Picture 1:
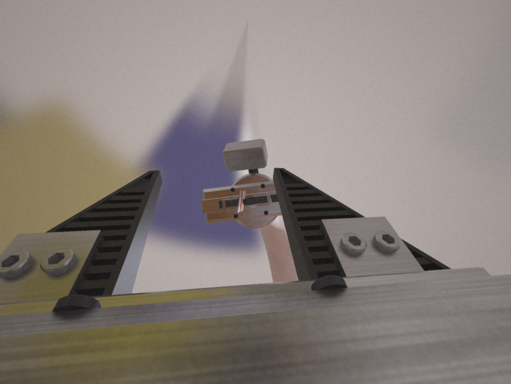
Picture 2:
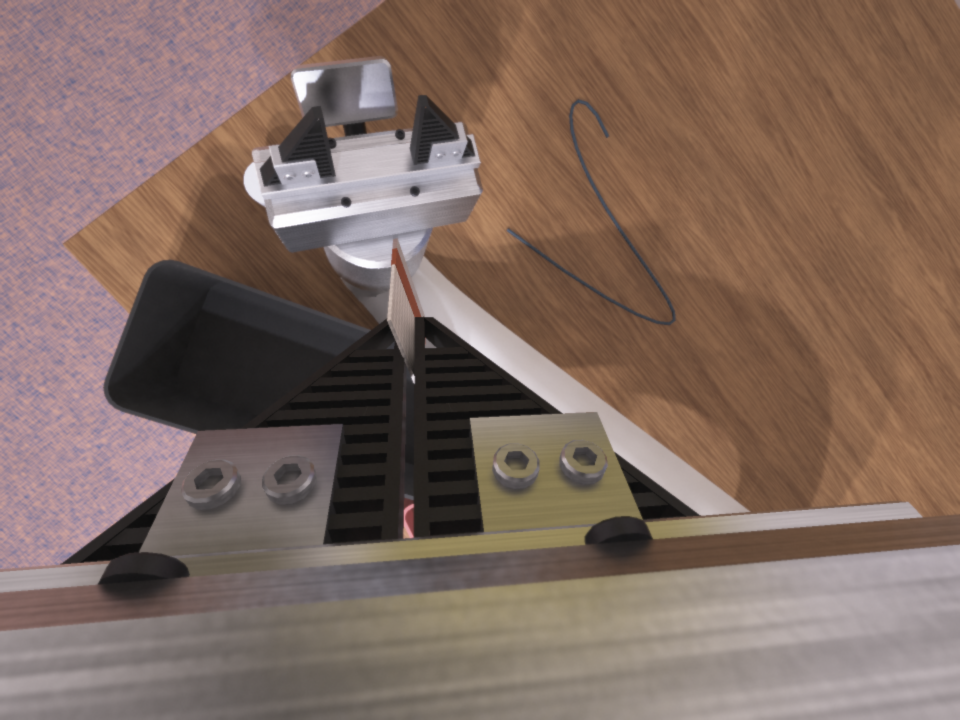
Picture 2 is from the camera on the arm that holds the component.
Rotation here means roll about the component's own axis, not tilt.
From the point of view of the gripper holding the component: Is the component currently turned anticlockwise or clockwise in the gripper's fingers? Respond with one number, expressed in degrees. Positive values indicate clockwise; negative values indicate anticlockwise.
-14

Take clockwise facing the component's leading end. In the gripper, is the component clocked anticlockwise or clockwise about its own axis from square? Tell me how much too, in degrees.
clockwise, 14°

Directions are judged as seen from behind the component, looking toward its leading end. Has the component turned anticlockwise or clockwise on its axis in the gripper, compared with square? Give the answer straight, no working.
anticlockwise
